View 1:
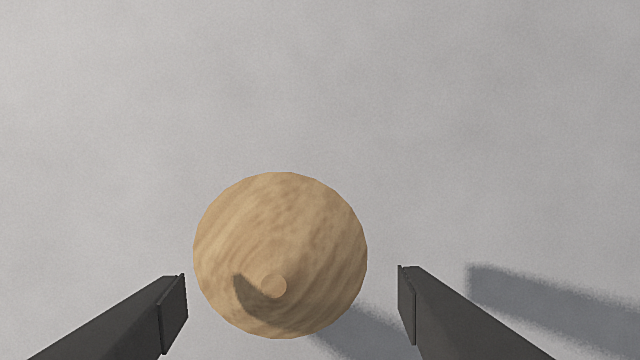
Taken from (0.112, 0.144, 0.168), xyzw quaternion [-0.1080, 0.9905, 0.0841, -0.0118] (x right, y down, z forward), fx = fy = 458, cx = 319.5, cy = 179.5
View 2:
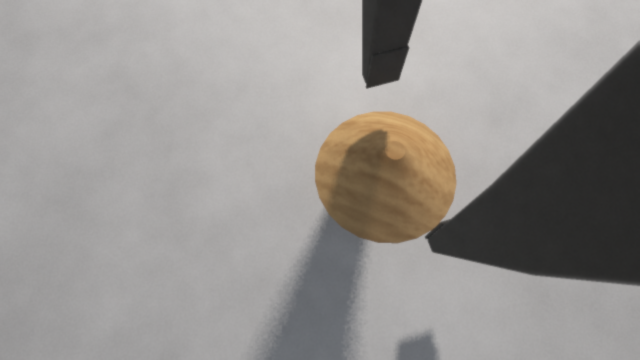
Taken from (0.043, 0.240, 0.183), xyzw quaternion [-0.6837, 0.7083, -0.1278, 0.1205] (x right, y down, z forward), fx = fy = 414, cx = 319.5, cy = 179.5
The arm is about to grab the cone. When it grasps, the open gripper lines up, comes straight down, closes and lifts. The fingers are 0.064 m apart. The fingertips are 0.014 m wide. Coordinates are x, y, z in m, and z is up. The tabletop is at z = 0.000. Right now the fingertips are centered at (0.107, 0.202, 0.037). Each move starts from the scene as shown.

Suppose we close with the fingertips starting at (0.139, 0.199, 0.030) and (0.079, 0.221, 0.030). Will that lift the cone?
No.

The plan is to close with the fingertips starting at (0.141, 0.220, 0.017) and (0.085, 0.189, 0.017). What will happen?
It slips out of the fingers as they lift.

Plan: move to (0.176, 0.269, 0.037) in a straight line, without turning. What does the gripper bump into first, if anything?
Nothing
